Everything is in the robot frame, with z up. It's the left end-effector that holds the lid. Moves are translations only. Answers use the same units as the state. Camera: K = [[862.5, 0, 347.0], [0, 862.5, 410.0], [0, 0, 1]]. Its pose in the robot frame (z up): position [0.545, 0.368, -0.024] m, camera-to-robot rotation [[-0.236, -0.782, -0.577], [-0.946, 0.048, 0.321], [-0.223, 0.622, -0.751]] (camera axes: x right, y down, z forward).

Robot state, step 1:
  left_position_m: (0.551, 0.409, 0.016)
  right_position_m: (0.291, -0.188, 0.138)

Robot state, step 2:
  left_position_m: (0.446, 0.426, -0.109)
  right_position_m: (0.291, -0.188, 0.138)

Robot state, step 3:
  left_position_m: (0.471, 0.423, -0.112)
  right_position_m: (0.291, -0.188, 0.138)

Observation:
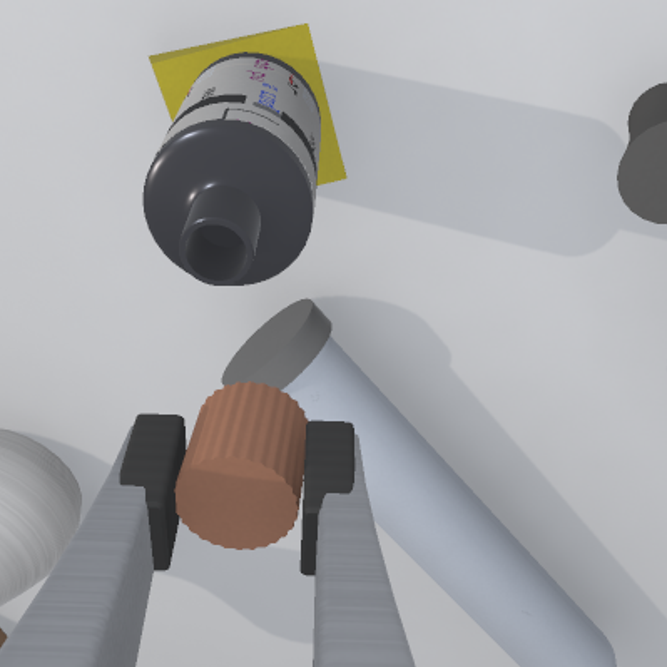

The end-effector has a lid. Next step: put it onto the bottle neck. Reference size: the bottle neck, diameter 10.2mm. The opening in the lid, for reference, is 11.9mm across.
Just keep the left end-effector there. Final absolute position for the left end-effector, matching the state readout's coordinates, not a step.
(0.471, 0.423, -0.112)

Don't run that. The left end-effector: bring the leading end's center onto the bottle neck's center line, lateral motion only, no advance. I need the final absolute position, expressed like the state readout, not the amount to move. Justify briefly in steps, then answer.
Now at (0.471, 0.423, -0.112)
Move by (0.028, -0.003, -0.001)
x: 0.471 + 0.028 = 0.499
y: 0.423 - 0.003 = 0.420
z: -0.112 - 0.001 = -0.113
Answer: (0.499, 0.420, -0.113)
